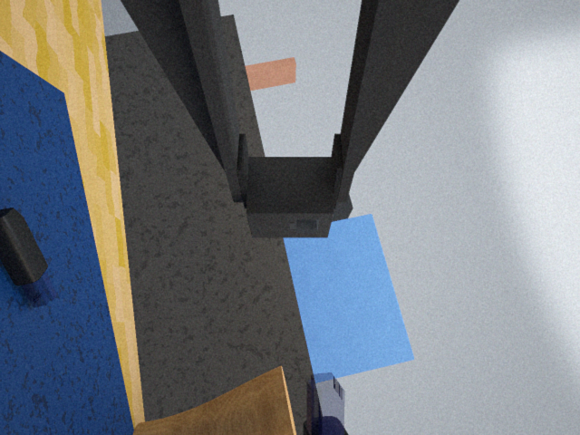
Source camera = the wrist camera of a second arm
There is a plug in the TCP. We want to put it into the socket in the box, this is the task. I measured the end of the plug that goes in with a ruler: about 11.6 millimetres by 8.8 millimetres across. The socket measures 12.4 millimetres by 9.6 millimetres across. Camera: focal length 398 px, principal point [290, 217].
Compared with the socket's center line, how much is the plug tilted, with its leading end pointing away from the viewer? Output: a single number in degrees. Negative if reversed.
-27.0
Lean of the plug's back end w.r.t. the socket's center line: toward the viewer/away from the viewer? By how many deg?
27.0° away
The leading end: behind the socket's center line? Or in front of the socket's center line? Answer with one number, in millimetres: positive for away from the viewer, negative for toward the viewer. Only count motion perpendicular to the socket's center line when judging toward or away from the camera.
0.7
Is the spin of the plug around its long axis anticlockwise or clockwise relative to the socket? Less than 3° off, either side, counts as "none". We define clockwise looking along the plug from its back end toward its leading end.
clockwise
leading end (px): [327, 381]
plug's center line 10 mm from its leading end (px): [327, 414]
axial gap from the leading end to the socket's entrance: 48.7 mm
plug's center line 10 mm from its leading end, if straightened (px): [328, 419]
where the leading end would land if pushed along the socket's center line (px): [321, 227]
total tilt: 27.0°
